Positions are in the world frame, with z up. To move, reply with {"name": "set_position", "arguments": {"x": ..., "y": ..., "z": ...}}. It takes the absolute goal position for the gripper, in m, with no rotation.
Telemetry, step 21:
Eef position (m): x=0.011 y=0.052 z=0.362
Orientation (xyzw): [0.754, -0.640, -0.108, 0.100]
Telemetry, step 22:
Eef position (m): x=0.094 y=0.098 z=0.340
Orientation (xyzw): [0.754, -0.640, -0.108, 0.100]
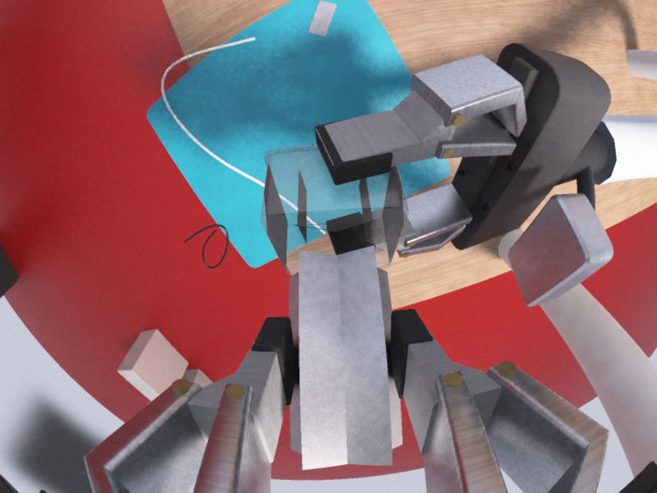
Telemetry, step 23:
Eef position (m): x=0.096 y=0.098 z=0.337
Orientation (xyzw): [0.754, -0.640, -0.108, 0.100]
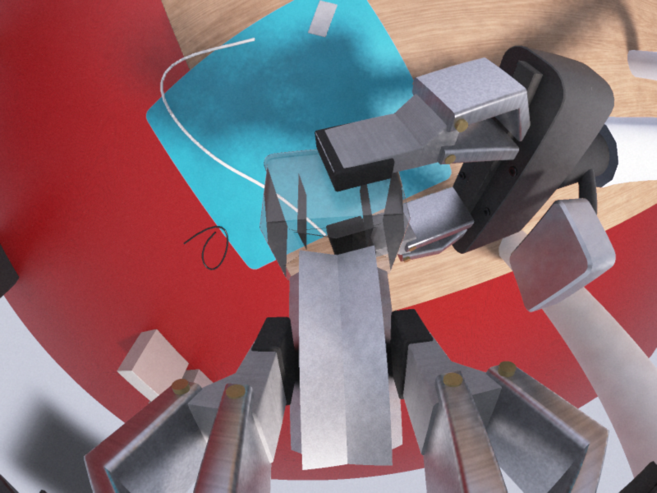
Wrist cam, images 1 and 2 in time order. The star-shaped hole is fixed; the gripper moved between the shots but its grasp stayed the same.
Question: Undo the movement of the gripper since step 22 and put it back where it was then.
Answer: {"name": "set_position", "arguments": {"x": 0.094, "y": 0.098, "z": 0.340}}

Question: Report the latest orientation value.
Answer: [0.754, -0.640, -0.108, 0.100]
